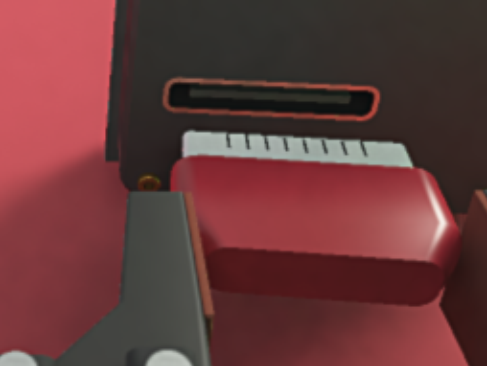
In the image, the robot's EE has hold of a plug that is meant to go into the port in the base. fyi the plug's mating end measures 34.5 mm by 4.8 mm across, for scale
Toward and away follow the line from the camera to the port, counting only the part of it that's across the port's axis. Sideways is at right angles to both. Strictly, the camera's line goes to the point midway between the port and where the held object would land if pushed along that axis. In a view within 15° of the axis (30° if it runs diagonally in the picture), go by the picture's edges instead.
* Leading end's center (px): [291, 148]
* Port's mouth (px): [270, 99]
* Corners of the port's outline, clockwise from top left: [169, 81], [376, 90], [369, 116], [166, 107]
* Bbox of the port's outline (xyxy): [166, 81, 376, 116]
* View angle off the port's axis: 38.4 degrees
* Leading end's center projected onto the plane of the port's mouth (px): [277, 105]
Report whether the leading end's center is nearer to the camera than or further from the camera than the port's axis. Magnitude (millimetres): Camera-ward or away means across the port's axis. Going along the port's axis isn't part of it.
Further, 1.7 mm
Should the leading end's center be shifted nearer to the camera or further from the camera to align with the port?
Nearer
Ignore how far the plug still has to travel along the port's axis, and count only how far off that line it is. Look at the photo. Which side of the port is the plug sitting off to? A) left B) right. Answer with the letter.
B
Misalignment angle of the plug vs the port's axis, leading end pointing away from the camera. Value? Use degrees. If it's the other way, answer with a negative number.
+4.0
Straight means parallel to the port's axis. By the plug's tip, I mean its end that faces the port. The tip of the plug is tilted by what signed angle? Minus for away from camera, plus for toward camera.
-4.0°
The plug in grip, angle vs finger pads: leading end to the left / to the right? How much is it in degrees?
Right, 5.9 degrees
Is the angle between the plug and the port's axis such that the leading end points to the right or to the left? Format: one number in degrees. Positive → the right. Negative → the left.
+3.1
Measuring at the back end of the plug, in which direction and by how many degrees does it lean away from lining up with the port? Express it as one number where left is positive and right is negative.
+3.1°
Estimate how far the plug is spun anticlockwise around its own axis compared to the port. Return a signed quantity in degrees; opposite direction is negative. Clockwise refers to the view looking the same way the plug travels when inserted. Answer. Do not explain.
+2.5
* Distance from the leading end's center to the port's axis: 1.8 mm
